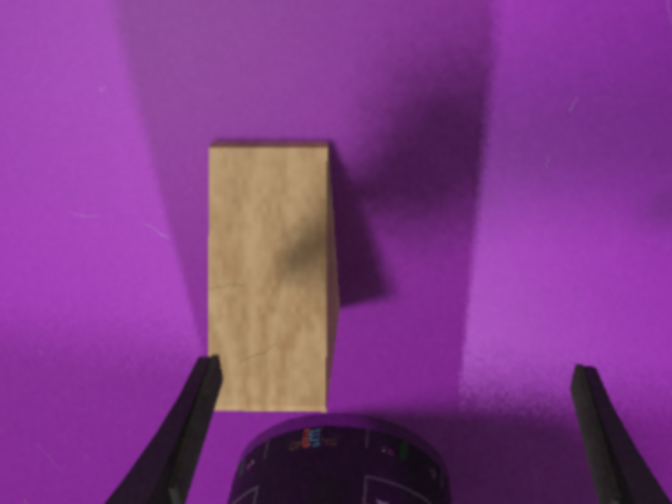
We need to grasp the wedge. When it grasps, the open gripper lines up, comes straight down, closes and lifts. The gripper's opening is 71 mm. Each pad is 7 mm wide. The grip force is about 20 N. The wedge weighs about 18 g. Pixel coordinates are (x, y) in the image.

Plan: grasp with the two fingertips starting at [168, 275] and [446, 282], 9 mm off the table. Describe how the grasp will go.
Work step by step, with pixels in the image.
Way in: clear.
The fingers overlap it by 18 mm from their tips.
Width at the pads: 27 mm
Once gripped, the pads press on it head-on.
Weight: about 18 g
Center of mass: [276, 285], 0 mm horizontally from the middle of where it's gripped
The pads can hold that.
Answer: It's held firmly, and lifts cleanly.
